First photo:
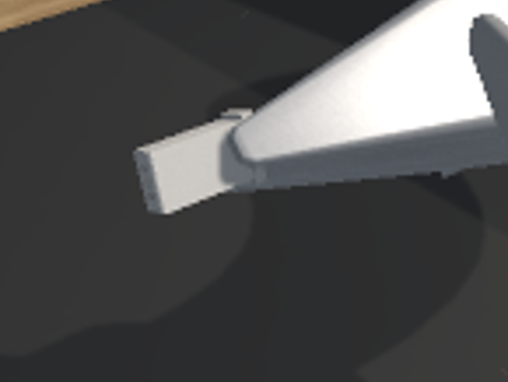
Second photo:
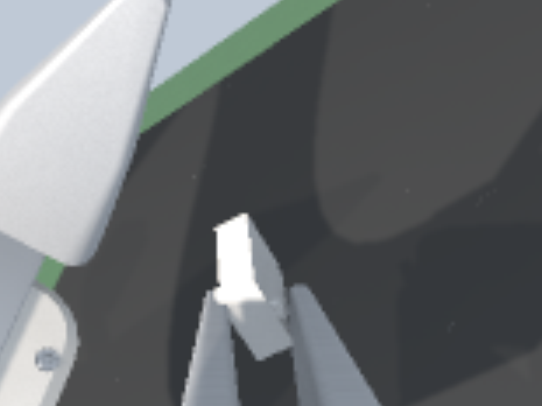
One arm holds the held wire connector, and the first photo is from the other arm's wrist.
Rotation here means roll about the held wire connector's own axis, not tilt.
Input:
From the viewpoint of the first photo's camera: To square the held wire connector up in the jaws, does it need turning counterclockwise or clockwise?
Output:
counterclockwise
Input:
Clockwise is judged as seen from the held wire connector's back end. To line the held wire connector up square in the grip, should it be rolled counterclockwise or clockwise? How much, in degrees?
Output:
28 degrees clockwise
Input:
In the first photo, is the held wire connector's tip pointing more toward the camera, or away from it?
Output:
toward
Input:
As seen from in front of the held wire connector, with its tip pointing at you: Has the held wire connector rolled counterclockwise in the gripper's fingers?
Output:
no
